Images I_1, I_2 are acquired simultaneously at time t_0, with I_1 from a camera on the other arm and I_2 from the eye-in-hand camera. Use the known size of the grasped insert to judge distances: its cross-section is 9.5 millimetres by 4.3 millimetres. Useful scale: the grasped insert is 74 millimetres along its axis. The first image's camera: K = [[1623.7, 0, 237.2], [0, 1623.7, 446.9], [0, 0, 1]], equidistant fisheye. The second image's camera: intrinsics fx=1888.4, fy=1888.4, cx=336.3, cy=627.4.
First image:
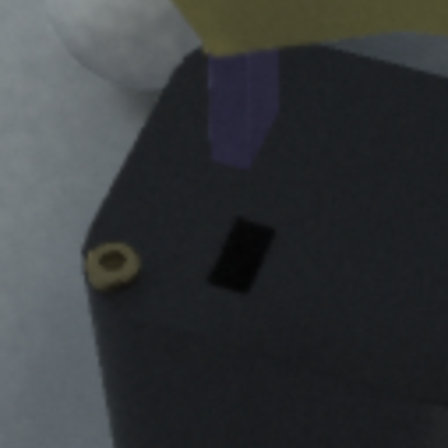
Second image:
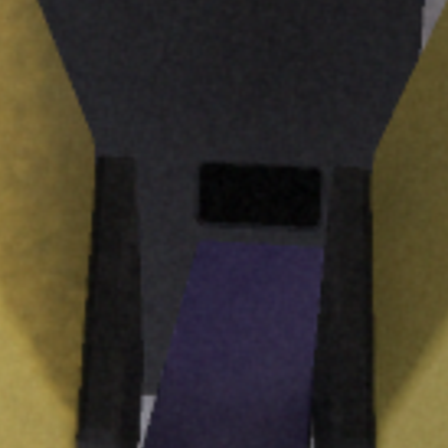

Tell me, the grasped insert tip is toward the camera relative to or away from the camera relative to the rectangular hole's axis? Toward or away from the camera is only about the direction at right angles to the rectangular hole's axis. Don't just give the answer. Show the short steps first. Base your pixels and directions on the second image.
The second image: tip at [261, 269], rectangular hole at [259, 196]
The first image: tip at [245, 137], rectangular hole at [242, 254]
Let g be the gap along the axis, d the offset away from the second image's camera, and s the offset to the right in the second image
s ≈ 0.4 mm
In the second image it looks 5.3 mm out along the axis: 0.3 g + 0.96 d = 5.3
In the first image it looks 12.3 mm out along the axis: 0.61 g + 0.31 d - 0.73 s = 12.3
Solving: g = 21.2 mm, d = -1.1 mm
So: Toward
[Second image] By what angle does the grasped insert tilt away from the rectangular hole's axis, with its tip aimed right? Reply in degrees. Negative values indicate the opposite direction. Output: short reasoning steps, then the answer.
Tip at [261, 269]
30 mm back along its center line: [231, 436]
If it were straight, that would be at [252, 436]
The difference has a component of 21.0 px left
At about 16.6 px/mm, that's 21.0 / 16.6 = 1.3 mm
Its tail end leans asin(1.3 / 30) = 2° that way, so its tip points right
So: 2
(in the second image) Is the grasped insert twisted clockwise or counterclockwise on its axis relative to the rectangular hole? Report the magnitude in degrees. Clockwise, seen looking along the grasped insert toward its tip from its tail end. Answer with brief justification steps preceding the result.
Across its tip, its midline runs from [203, 266] to [319, 273]
Matched to the rectangular hole, that would run from [203, 266] to [319, 273]
So it's rolled about 0°
So: 0°
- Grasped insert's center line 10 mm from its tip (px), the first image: [244, 69]
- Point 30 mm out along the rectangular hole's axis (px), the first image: [235, 74]
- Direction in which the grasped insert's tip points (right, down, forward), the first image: [0.01, 0.55, 0.84]
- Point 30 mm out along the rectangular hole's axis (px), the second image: [252, 325]
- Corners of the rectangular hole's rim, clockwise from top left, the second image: [199, 163], [322, 169], [319, 228], [198, 223]
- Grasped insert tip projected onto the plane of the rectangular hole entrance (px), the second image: [265, 184]
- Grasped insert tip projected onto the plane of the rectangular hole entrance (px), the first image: [249, 259]
